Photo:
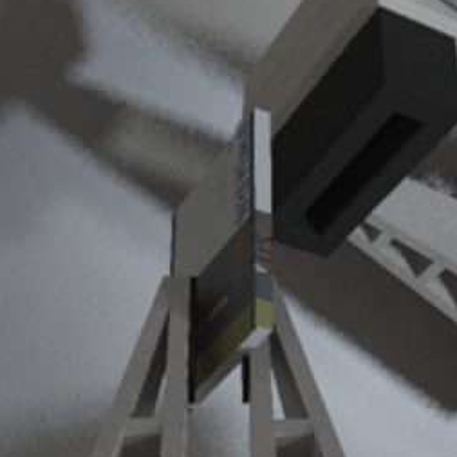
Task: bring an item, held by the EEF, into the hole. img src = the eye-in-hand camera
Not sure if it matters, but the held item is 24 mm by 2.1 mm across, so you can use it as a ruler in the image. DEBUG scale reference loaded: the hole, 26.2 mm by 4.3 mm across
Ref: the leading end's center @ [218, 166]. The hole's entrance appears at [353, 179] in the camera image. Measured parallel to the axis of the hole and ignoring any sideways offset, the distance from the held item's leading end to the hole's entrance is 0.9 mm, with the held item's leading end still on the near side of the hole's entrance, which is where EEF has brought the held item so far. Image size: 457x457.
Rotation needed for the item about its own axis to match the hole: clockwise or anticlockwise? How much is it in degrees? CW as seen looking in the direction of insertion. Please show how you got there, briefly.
Across its leading end, its midline runs from [211, 164] to [225, 168]
Matched to the hole, that would run from [211, 164] to [225, 168]
So it's rolled about 0°
=> 0°
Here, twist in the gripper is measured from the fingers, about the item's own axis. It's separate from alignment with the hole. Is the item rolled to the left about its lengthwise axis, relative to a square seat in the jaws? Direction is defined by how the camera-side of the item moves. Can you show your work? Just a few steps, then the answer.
Across its leading end, its midline runs from [211, 164] to [225, 168]
Square in the fingers, that would run from [210, 166] to [226, 166]
So it's rolled about 26° to the right
=> No
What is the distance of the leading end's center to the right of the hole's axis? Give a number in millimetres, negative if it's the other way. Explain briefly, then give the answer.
Leading end at [218, 166], hole at [353, 179]
Gap along the axis ≈ 0.9 mm
Pushed straight in, it lands at [218, 161]
Its miss has a component of 134.9 px to the left
Scale that way ≈ 7.64 px/mm
Offset = 134.9 / 7.64 = 17.7 mm
=> -17.7
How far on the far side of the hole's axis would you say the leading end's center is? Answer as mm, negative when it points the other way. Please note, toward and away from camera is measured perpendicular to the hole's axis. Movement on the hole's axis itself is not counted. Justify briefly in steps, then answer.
Leading end at [218, 166], hole at [353, 179]
Gap along the axis ≈ 0.9 mm
Pushed straight in, it lands at [218, 161]
Its miss has a component of 20.5 px nearer to the camera
Scale that way ≈ 5.01 px/mm
Offset = 20.5 / 5.01 = 4.1 mm
=> -4.1
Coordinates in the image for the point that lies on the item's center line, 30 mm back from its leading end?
[215, 364]
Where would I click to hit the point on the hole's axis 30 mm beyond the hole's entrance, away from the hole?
[364, 374]
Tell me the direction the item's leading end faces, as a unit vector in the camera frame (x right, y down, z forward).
[-0.01, -0.83, 0.56]
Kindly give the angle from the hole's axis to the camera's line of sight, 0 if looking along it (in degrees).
50°
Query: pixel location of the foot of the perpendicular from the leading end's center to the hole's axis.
[353, 184]
